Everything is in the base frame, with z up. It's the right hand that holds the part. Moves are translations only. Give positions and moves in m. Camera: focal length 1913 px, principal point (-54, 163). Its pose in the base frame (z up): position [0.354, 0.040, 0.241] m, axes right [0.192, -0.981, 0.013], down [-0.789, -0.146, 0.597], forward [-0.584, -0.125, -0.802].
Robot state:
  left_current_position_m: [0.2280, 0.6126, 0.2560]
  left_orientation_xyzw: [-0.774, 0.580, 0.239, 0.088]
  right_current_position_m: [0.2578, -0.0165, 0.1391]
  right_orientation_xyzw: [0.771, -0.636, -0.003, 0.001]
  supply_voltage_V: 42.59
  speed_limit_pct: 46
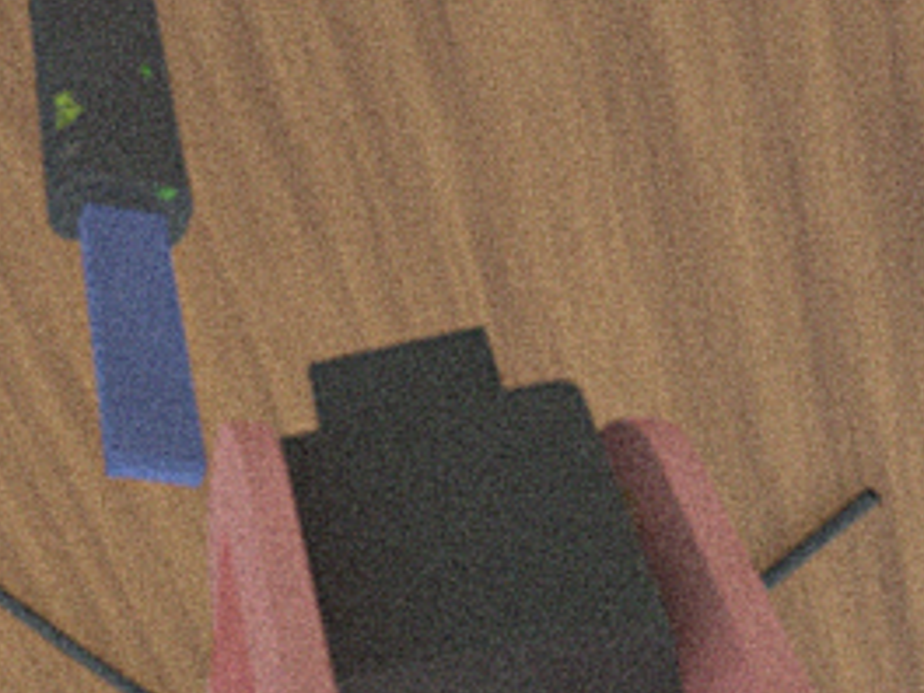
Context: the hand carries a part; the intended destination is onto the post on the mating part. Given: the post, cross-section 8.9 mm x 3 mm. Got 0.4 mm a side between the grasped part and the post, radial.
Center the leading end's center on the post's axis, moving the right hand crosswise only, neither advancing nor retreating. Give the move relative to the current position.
[-0.0250, 0.0125, 0.0000]

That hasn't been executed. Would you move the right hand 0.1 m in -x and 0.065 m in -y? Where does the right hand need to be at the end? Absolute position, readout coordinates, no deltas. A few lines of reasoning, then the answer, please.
Now at [0.2578, -0.0165, 0.1391]
Move by [-0.1000, -0.0650, 0.0000]
x: 0.2578 - 0.1000 = 0.1578
y: -0.0165 - 0.0650 = -0.0815
z: 0.1391 + 0.0000 = 0.1391
Answer: [0.1578, -0.0815, 0.1391]

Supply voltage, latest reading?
42.59 V
